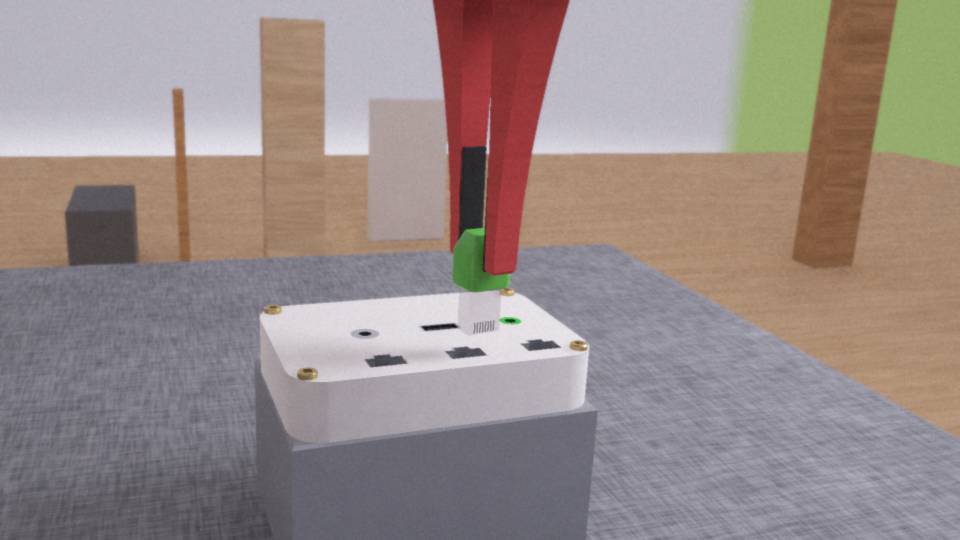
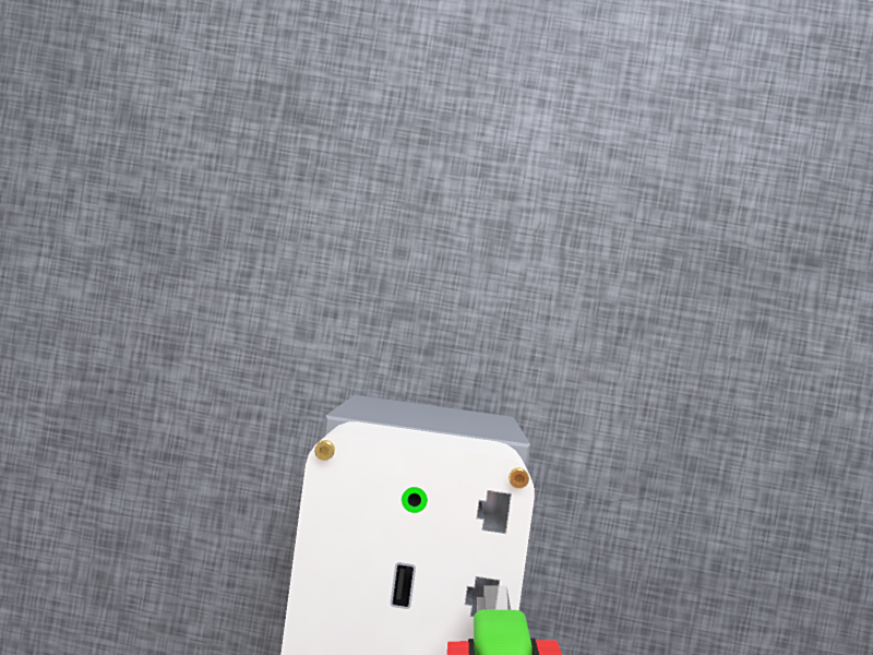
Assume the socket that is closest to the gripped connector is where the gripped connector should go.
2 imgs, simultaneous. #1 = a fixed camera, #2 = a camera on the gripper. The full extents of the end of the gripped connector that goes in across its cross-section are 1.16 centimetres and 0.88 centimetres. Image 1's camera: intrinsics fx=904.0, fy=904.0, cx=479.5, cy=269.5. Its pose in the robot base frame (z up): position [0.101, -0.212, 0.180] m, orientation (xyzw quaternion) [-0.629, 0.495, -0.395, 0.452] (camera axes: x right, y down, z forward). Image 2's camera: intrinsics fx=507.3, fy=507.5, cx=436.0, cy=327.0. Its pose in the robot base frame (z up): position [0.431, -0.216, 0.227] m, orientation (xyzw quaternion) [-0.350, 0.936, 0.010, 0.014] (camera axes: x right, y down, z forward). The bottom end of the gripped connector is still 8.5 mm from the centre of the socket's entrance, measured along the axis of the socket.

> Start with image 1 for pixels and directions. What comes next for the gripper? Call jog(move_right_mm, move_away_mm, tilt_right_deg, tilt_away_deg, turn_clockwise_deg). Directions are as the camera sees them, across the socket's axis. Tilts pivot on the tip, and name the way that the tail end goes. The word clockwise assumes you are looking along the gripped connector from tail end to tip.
jog(-3.5, 1.0, 0, -1, 9)
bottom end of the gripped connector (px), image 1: (478, 330)
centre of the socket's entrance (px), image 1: (466, 353)
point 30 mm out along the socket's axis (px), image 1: (470, 263)
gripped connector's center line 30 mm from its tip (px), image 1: (482, 238)
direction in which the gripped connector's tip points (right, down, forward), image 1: [-0.05, 0.96, 0.27]
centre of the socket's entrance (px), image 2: (485, 598)
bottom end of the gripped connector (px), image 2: (495, 605)
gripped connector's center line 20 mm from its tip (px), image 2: (501, 649)
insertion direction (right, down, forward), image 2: [0.03, -0.01, 1.00]
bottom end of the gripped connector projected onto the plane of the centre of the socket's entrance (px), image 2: (493, 590)
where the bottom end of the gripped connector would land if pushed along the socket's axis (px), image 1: (477, 355)
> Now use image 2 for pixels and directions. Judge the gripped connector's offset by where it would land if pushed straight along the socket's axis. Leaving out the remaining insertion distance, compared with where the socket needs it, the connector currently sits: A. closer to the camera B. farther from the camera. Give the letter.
A
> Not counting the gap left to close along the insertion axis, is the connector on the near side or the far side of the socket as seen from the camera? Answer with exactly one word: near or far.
near
